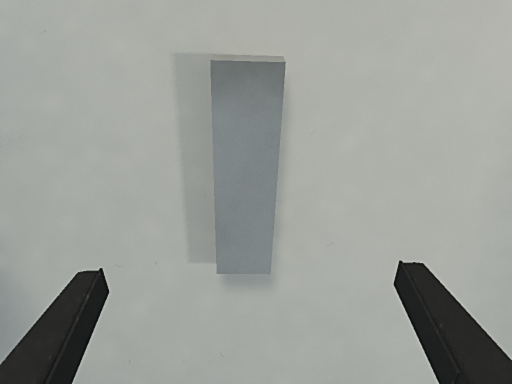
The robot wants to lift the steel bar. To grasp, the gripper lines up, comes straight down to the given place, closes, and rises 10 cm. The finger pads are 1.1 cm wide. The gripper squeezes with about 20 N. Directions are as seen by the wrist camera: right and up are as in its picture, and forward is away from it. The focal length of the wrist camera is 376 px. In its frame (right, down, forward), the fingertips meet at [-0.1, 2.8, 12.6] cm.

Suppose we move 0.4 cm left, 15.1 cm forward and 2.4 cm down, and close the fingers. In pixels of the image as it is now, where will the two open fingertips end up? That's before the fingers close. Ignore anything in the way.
[182, 264] and [313, 261]

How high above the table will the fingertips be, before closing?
0.6 cm

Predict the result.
It swings in the fingers, since they grip too far from its center of mass.

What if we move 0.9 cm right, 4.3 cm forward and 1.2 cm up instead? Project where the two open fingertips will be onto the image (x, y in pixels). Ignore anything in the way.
[165, 231] and [381, 226]

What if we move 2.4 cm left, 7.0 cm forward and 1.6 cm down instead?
[112, 278] and [299, 274]

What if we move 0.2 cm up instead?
[106, 274] and [395, 267]
